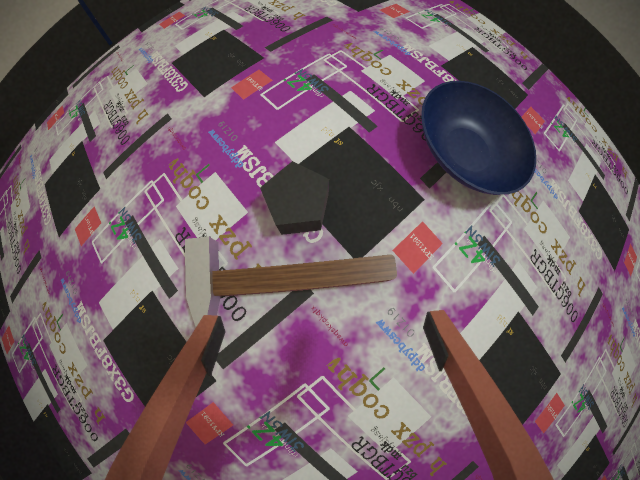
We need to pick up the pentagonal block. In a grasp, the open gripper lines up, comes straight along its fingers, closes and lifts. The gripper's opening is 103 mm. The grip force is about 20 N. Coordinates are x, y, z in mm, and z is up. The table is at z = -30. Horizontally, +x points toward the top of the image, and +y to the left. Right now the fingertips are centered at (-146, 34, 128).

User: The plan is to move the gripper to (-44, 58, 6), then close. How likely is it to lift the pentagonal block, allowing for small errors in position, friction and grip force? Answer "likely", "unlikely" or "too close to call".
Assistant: too close to call
